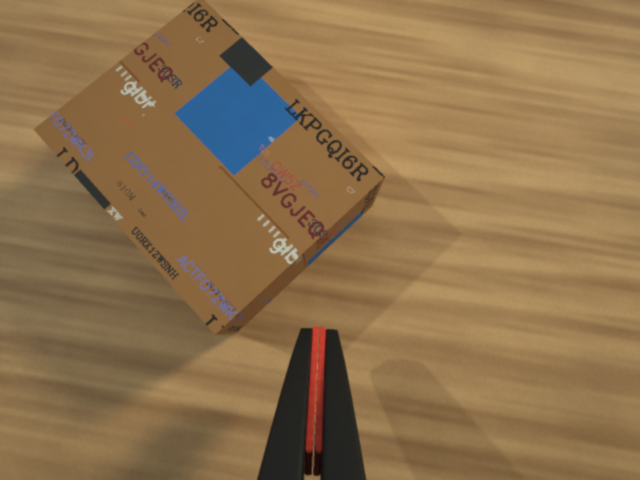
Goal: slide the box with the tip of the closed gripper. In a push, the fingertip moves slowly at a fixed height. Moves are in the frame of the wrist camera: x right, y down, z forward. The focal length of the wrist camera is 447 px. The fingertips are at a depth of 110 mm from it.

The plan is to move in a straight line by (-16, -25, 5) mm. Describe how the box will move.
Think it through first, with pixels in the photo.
The push goes from (318, 338) to (257, 237).
In the photo, it goes mostly up.
The center of mass is at (219, 171). Projected to the push's height, it's at (212, 160).
The push's line passes through the center of mass.
Pushing up, through the center of mass, slides it with almost no turn.
Answer: It slides along with almost no turn.
